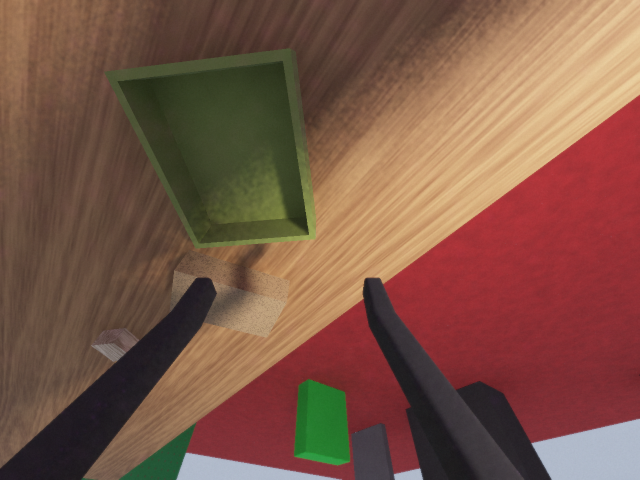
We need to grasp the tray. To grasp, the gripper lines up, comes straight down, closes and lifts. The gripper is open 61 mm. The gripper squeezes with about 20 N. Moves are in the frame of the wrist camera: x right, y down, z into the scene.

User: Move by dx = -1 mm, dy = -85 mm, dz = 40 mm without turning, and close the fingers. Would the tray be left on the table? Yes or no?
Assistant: No

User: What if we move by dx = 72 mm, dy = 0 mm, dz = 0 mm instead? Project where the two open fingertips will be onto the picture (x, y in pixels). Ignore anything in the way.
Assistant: [390, 286] and [539, 286]

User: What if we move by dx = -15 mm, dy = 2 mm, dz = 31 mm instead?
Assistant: [212, 278] and [325, 278]

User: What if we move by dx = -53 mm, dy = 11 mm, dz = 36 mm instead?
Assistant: [147, 293] and [256, 293]

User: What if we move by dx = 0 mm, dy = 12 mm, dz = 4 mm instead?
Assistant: [218, 313] and [361, 313]

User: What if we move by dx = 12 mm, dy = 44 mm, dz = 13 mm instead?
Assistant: [253, 375] and [384, 375]

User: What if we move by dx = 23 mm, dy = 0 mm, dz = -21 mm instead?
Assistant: [257, 300] and [449, 300]

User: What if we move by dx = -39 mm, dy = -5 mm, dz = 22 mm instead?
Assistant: [156, 267] and [277, 267]

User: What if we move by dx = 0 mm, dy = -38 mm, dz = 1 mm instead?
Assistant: [215, 195] and [363, 195]
